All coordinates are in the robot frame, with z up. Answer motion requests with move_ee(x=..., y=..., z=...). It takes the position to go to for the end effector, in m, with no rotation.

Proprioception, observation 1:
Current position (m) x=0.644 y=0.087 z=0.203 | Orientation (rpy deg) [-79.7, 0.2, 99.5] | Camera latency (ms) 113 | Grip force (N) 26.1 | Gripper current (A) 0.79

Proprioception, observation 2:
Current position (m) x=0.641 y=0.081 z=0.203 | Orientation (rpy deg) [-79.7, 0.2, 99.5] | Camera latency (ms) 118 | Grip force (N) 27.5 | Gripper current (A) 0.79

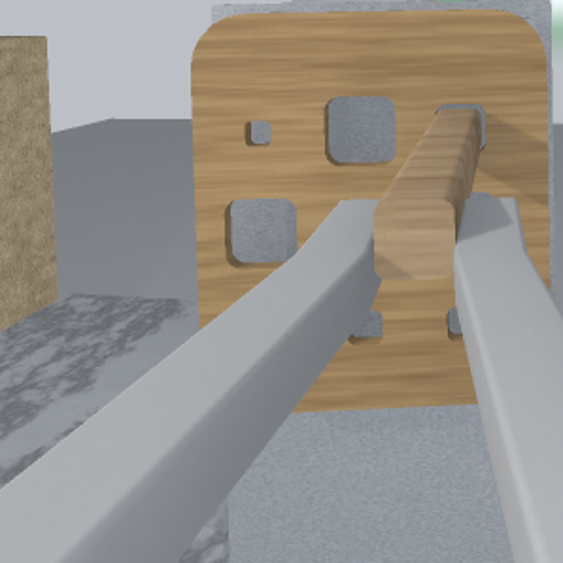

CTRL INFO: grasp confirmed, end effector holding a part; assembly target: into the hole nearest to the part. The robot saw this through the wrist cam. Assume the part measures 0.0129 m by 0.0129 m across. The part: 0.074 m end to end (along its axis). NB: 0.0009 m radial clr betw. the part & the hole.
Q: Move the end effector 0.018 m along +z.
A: move_ee(x=0.641, y=0.081, z=0.221)
